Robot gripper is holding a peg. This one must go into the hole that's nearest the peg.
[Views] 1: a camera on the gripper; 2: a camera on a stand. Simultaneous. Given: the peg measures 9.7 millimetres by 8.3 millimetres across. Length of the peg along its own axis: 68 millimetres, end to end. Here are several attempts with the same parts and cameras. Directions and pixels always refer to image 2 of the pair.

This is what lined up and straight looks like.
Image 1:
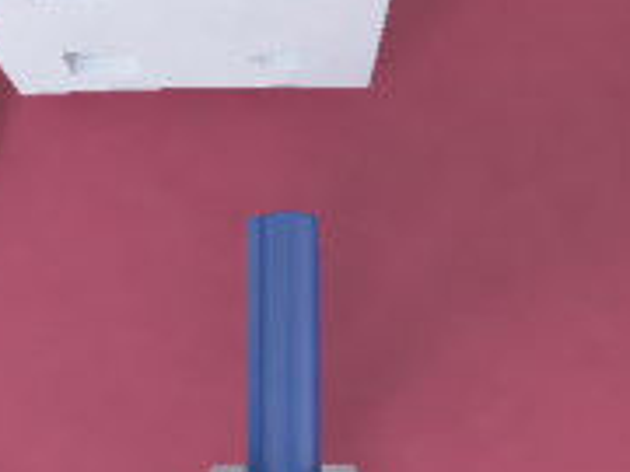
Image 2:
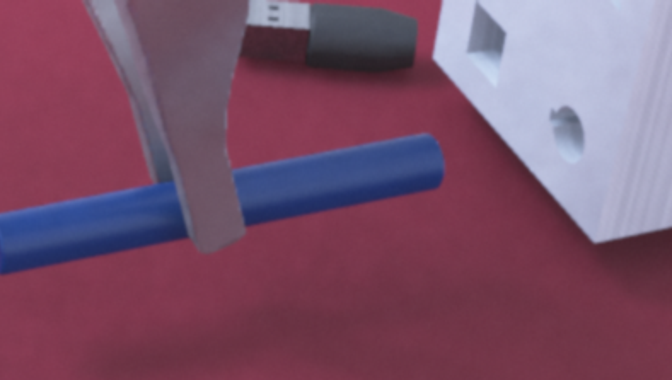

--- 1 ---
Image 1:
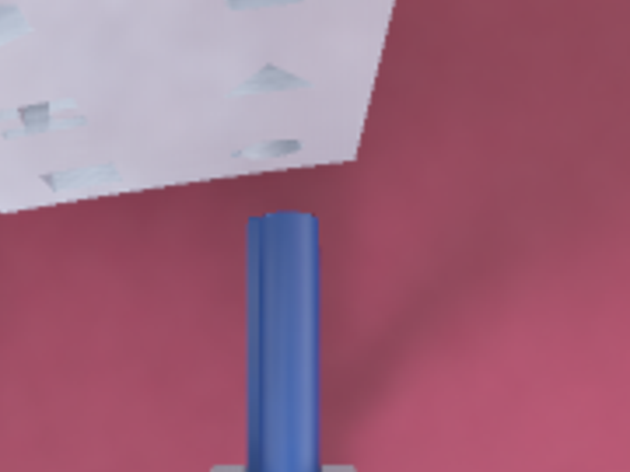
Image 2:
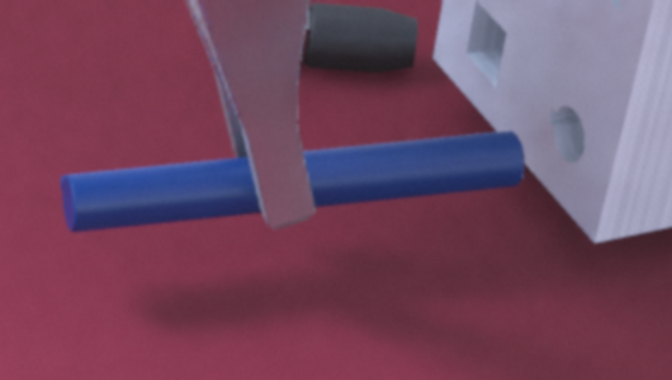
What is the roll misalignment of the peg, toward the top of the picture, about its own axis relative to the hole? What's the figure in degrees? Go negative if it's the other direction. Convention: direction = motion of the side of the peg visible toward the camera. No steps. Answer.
0

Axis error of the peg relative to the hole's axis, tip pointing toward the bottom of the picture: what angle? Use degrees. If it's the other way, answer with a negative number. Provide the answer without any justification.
5

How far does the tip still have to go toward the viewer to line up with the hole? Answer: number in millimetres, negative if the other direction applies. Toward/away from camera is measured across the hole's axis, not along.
0.4

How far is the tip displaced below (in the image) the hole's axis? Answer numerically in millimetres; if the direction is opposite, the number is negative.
1.9
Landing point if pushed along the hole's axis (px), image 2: [569, 147]
